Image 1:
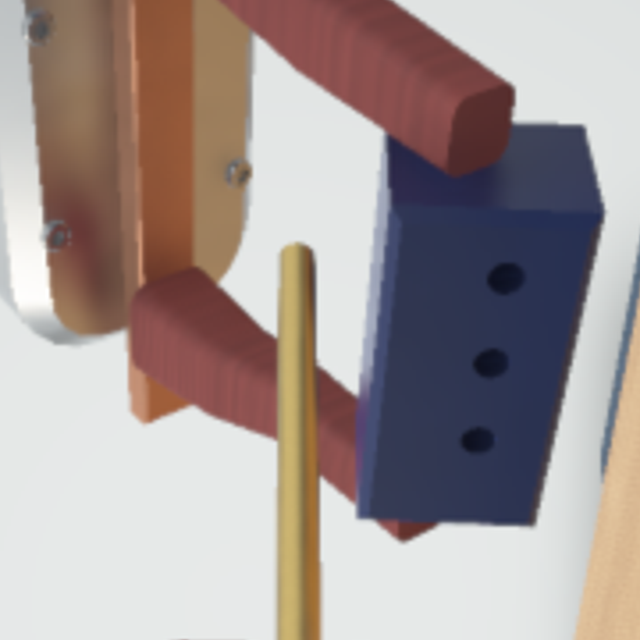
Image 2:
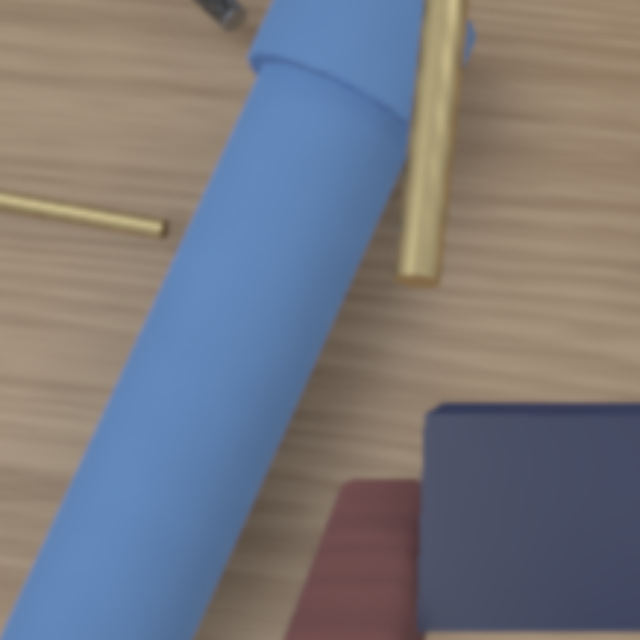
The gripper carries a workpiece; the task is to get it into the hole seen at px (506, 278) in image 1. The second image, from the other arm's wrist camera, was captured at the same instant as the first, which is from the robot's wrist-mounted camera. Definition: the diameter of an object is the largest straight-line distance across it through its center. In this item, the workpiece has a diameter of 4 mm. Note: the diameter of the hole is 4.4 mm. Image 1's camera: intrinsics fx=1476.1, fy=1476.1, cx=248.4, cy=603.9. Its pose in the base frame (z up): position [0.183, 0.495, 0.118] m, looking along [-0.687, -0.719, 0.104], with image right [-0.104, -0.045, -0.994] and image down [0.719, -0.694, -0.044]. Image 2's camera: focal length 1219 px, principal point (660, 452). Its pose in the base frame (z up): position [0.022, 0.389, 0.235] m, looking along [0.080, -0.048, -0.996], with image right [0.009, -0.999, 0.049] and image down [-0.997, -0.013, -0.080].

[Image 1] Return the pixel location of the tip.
(297, 257)

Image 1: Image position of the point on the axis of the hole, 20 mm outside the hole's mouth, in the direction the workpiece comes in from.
(521, 385)

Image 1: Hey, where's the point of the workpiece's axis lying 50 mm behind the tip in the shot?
(298, 611)

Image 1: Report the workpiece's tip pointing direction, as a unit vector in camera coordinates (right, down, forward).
[0.02, -0.76, 0.65]

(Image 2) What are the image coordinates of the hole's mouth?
(531, 424)

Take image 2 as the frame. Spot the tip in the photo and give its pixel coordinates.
(416, 281)

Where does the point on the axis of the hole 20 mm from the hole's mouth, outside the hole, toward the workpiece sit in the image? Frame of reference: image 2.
(535, 240)

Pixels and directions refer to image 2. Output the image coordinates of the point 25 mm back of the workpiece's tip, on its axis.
(445, 12)

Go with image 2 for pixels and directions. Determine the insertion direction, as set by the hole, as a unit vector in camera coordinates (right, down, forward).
[-0.01, 0.99, -0.14]

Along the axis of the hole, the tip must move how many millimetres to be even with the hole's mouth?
8.3 mm

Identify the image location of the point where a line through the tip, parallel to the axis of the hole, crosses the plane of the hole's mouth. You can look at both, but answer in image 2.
(413, 376)

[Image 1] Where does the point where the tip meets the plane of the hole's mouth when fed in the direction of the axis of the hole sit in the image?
(298, 216)

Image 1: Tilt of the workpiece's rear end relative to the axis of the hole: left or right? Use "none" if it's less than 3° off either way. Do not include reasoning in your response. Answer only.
none

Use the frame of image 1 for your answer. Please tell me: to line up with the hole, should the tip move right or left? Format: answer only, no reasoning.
Right

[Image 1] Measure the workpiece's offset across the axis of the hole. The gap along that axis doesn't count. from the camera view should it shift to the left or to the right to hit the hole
to the right

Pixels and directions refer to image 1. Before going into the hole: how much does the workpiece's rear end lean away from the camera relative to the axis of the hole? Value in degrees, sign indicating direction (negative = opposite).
+4

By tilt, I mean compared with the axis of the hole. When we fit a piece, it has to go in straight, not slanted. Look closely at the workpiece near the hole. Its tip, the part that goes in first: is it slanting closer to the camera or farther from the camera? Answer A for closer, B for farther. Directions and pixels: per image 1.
A

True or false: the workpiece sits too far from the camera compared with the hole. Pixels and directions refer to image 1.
False

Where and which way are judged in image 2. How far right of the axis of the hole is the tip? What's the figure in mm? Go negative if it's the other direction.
-11.0

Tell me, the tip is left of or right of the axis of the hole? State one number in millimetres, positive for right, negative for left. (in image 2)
-11.0
